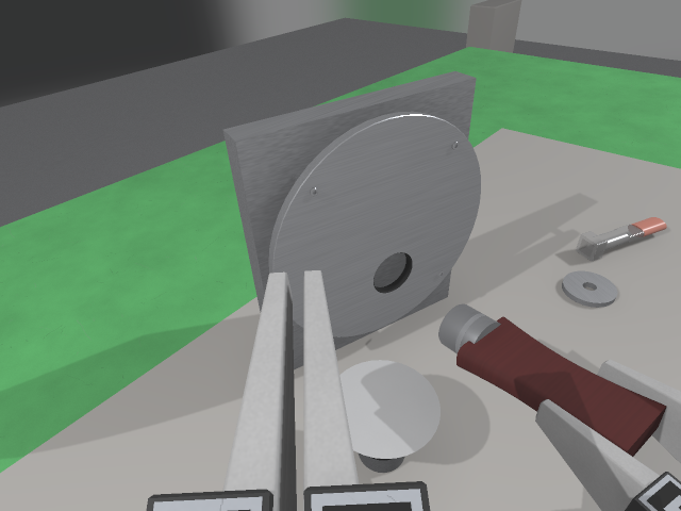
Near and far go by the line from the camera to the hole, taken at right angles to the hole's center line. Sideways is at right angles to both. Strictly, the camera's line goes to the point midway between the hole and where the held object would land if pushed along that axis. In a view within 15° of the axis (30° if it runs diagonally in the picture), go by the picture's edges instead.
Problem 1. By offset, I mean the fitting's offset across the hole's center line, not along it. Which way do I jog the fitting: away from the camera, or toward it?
away
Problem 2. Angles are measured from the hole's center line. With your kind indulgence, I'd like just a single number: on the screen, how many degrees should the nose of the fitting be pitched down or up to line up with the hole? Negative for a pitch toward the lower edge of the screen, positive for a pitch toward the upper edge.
+9°
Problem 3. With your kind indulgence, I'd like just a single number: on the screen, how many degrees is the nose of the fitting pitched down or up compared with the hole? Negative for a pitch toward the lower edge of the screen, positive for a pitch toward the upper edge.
-9°
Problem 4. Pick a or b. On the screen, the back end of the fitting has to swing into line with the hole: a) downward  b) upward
a
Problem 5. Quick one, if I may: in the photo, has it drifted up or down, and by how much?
Up, 1 mm
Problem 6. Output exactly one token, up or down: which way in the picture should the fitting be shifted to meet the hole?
down
